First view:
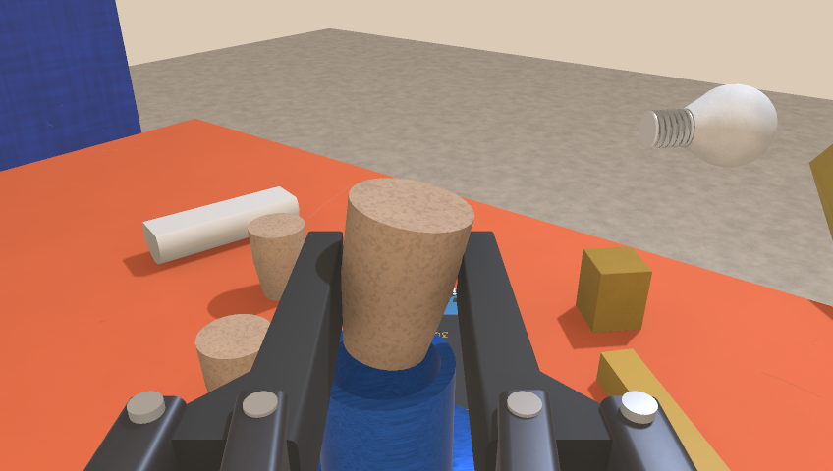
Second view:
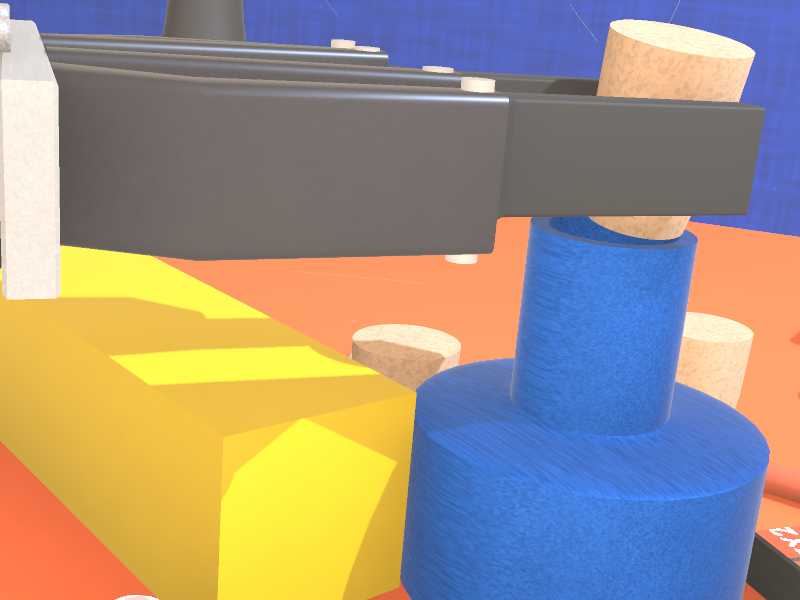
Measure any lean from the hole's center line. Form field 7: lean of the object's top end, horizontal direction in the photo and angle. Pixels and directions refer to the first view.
Right, 10°
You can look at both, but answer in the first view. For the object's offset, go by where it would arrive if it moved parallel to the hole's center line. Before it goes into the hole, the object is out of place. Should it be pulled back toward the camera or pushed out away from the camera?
Pulled back
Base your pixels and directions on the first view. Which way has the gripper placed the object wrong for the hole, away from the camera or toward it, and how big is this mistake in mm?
Away from the camera, 4.1 mm.
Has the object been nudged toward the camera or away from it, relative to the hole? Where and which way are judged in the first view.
Away from it
